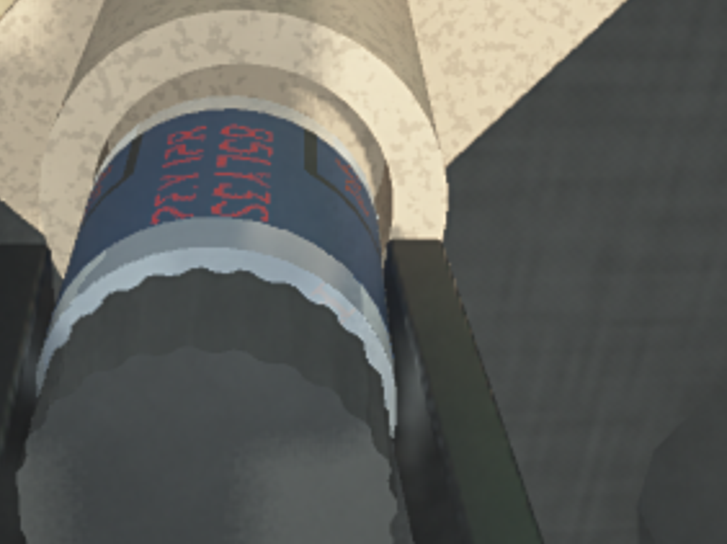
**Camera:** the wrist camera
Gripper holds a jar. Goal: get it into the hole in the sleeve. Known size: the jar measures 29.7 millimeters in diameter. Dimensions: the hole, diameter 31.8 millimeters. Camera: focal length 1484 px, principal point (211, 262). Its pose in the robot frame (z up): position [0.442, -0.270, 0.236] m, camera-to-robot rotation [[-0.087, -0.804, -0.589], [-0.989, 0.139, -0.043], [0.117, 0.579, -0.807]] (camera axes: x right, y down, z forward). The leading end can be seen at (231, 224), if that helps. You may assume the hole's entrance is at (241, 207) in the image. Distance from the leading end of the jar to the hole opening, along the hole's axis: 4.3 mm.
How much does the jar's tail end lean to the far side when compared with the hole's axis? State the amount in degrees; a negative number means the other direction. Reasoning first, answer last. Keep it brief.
If it were straight, the jar would be seen about 25° from end-on
It's seen about 26° from end-on
Its tail end leans 26 - 25 = 1° to the far side, so its leading end points to the near side
So: 1
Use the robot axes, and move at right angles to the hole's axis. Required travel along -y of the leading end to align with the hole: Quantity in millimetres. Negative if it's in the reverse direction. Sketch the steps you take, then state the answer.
Move right ≈ 0.9 mm, along [-0.15, -0.97, 0.18]
Move to the far side ≈ -0.1 mm, along [-0.97, 0.18, 0.14]
y: 0.9 × -0.97 + -0.1 × 0.18 = -0.9 mm
So: 0.9
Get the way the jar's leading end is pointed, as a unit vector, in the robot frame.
[-0.16, -0.16, -0.97]
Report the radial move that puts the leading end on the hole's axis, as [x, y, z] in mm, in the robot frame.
[-0.1, -0.8, 0.1]
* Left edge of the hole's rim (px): (91, 193)
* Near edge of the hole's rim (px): (255, 64)
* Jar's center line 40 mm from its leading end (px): (210, 445)
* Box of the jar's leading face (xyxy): [107, 108, 356, 332]
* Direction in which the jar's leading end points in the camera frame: [0.05, -0.46, 0.89]
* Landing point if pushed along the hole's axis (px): (233, 207)
